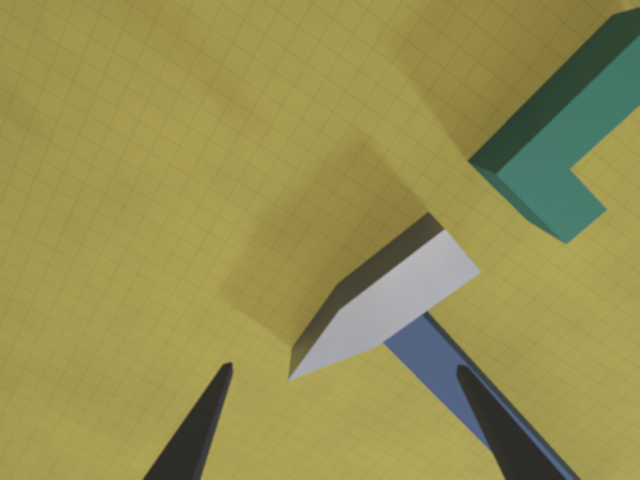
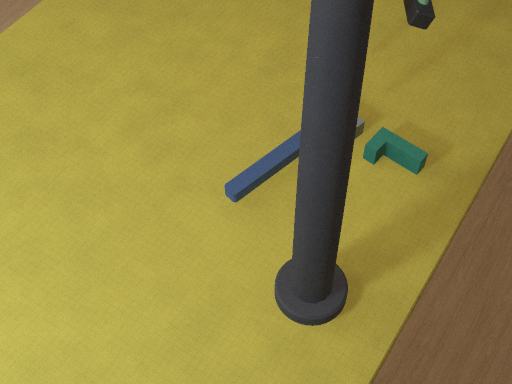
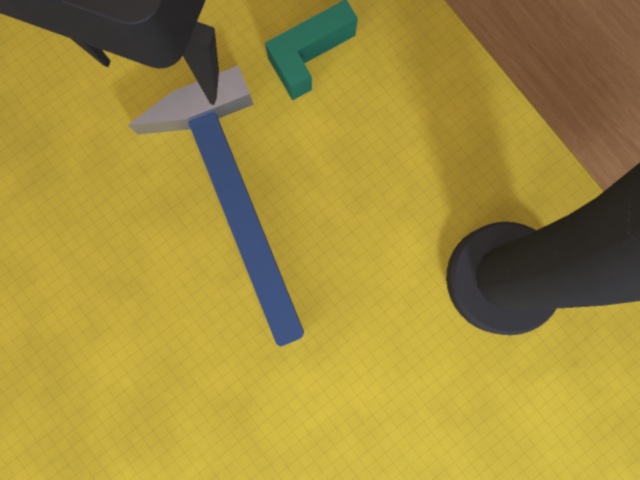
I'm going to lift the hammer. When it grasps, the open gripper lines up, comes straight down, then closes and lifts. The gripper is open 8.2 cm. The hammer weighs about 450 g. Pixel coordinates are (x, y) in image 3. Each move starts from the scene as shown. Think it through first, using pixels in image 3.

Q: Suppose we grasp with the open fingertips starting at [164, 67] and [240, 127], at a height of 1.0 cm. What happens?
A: Way in: clear.
The fingers overlap it by 1.6 cm from their tips.
Width at the pads: 3.1 cm
Once gripped, the pads press on it about 25° from head-on.
Weight: about 450 g
Center of mass: [206, 117], 1.4 cm horizontally from the middle of where it's gripped
The pads can hold that.
Answer: It's held firmly, and lifts cleanly.

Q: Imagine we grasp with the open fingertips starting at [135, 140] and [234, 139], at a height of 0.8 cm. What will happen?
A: Way in: clear.
The fingers overlap it by 1.1 cm from their tips.
Width at the pads: 2.3 cm
Once gripped, the pads press on it head-on.
Weight: about 450 g
Center of mass: [206, 117], 1.8 cm horizontally from the middle of where it's gripped
The pads can hold that.
Answer: It's held firmly, and lifts cleanly.
